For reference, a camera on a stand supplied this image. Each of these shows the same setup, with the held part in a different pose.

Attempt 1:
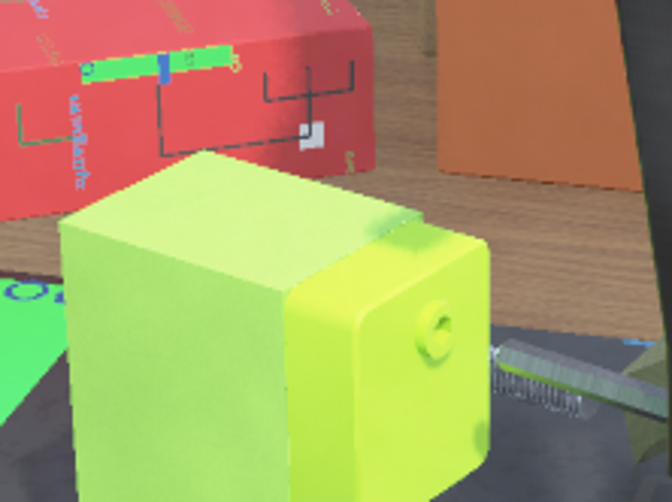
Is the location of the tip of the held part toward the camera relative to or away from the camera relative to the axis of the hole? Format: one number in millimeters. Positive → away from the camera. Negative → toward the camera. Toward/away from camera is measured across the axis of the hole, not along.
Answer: -3

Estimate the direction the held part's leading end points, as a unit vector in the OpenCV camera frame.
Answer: [-0.81, -0.27, 0.52]

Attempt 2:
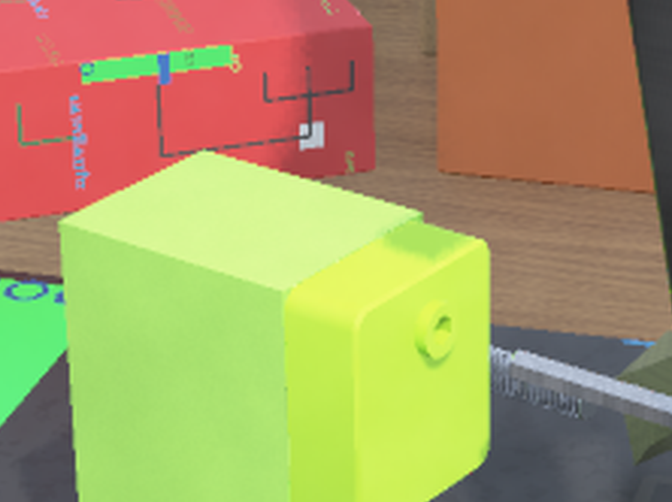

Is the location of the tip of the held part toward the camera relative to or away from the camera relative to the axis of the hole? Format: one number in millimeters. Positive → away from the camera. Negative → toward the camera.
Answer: -1

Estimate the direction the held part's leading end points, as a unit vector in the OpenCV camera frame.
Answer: [-0.81, -0.25, 0.53]

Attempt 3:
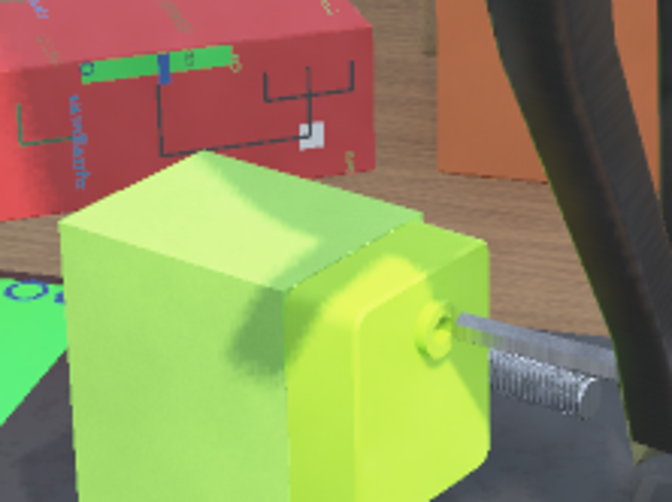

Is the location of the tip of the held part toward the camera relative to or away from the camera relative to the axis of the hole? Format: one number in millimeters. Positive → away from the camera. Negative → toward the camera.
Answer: +3

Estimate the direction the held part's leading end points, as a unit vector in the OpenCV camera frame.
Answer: [-0.84, -0.22, 0.49]

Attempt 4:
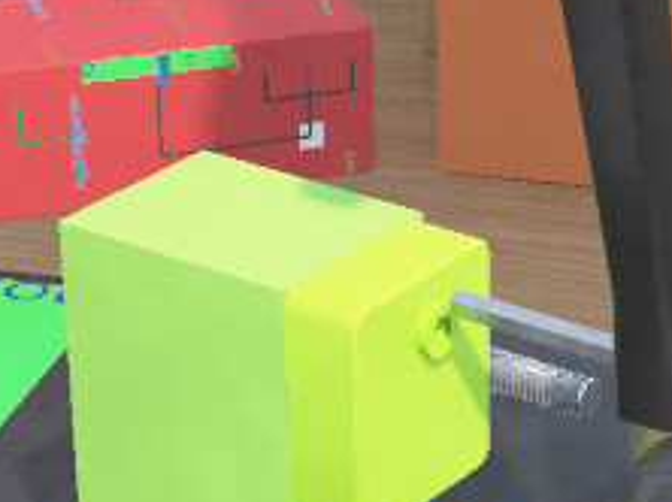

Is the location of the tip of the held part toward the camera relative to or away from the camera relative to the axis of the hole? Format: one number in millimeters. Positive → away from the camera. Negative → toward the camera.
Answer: -3

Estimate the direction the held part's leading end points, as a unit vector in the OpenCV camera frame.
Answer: [-0.81, -0.25, 0.53]

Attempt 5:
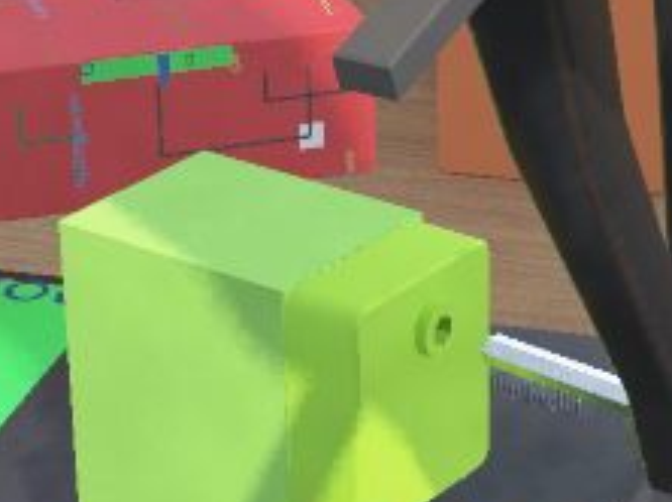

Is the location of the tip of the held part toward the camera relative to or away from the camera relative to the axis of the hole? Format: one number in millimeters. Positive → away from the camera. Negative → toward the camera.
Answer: -1

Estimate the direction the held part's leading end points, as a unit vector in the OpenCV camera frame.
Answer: [-0.76, -0.28, 0.59]

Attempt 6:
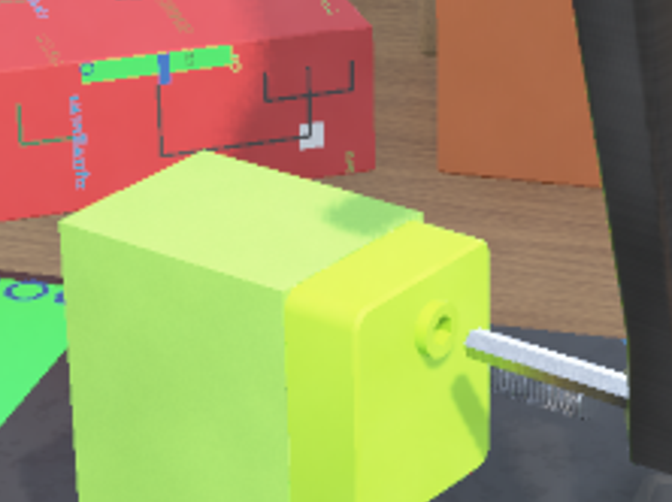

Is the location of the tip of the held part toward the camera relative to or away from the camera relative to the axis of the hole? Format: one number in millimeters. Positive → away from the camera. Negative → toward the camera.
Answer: -1

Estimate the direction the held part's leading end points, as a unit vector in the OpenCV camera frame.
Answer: [-0.80, -0.26, 0.54]
